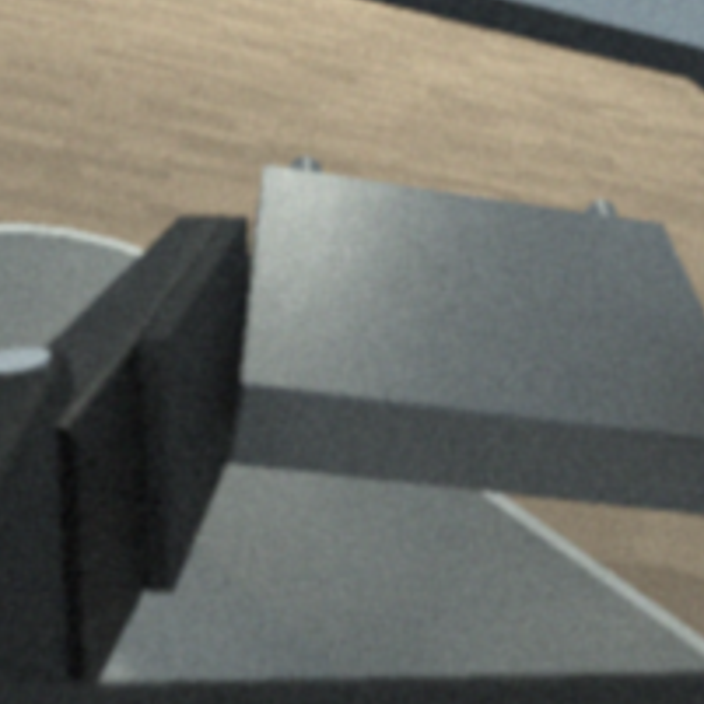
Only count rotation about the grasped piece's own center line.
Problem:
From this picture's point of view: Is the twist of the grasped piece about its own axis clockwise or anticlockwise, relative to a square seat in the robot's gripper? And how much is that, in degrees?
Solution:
13.3° clockwise

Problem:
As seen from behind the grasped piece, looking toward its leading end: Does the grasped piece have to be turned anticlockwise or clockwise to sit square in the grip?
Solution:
Anticlockwise

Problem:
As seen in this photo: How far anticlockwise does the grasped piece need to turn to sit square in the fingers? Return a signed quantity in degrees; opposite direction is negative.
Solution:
13.3

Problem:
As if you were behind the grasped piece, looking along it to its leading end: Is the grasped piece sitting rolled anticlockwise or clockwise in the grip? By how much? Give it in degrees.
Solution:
13.3° clockwise
